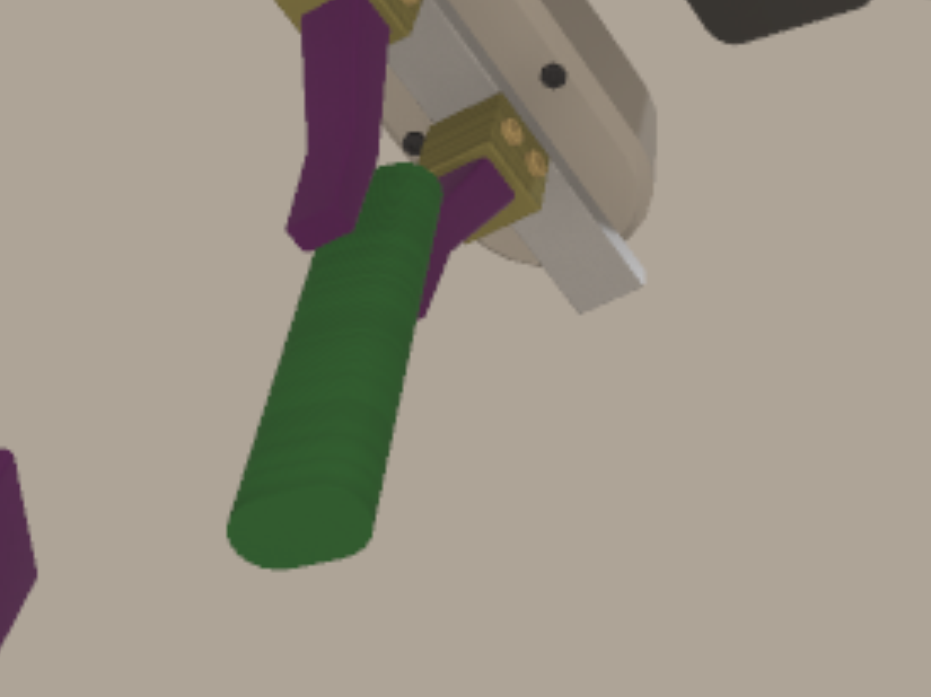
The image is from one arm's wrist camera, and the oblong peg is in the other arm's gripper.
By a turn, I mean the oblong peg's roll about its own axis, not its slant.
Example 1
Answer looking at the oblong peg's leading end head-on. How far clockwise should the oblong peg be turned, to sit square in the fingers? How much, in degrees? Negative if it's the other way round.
-16
